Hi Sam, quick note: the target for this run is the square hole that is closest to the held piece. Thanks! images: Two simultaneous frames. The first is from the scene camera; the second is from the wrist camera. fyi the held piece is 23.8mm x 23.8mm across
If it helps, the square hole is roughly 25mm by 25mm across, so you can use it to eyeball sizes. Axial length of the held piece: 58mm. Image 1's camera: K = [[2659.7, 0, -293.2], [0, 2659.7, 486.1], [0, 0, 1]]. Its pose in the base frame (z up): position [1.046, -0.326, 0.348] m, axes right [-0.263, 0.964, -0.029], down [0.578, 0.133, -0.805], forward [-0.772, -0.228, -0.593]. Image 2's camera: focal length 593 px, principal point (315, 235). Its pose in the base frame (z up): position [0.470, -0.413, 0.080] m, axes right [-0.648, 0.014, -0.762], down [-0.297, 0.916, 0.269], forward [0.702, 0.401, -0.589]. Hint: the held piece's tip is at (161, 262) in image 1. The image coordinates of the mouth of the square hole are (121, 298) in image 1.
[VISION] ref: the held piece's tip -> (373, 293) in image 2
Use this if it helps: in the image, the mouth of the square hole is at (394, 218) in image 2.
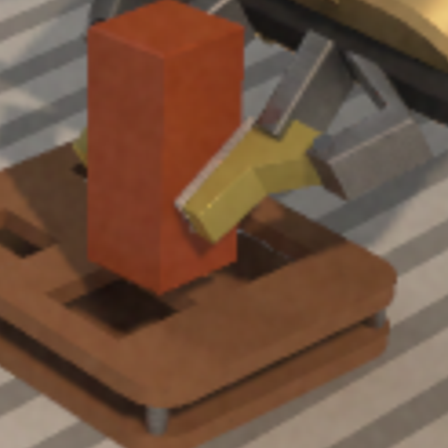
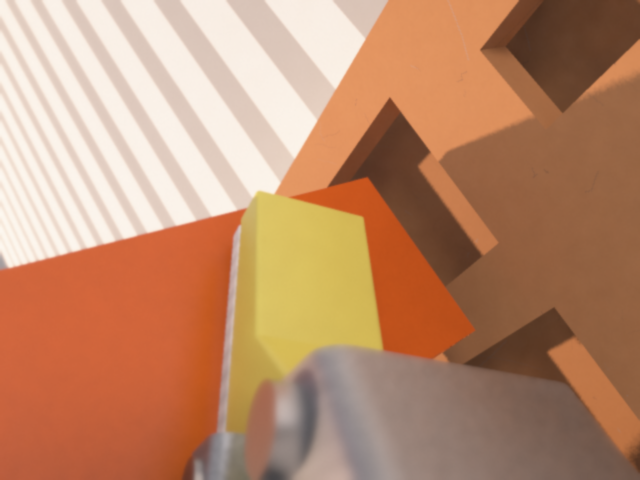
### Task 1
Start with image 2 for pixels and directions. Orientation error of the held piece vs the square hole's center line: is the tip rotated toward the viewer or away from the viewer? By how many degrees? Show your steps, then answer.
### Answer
If it were straight, the held piece would be seen about 51° from end-on
It's seen about 46° from end-on
Its rear end leans 51 - 46 = 5° toward the viewer, so its tip points away from the viewer
=> 5 degrees away
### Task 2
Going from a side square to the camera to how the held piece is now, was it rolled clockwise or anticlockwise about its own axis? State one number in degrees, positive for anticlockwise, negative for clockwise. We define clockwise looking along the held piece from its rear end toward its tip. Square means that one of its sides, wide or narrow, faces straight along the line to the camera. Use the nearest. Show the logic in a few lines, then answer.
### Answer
Across its tip, its midline runs from (331, 230) to (418, 361)
Square to the camera, that would run from (340, 223) to (407, 367)
So it's rolled about 13° anticlockwise
=> +13
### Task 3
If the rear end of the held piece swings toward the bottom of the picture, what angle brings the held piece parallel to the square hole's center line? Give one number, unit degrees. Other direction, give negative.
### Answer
+1
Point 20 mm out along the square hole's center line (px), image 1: (126, 223)
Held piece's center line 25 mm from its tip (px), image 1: (163, 162)
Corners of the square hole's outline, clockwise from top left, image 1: (43, 293), (123, 258), (199, 303), (118, 340)
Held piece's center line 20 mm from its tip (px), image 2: (263, 343)
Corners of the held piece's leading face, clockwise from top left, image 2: (371, 184), (471, 325), (374, 391), (297, 269)
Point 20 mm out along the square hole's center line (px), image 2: (288, 257)
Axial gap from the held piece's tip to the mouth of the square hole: 8.3 mm
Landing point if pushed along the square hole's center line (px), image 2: (412, 275)
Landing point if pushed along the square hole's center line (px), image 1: (158, 293)
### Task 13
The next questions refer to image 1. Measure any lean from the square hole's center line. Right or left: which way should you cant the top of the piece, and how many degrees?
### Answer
Right, 3 degrees
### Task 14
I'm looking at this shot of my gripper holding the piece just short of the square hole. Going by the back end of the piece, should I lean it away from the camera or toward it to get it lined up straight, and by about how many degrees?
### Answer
Toward the camera, 4°
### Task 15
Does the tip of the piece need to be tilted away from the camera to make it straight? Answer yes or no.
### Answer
yes
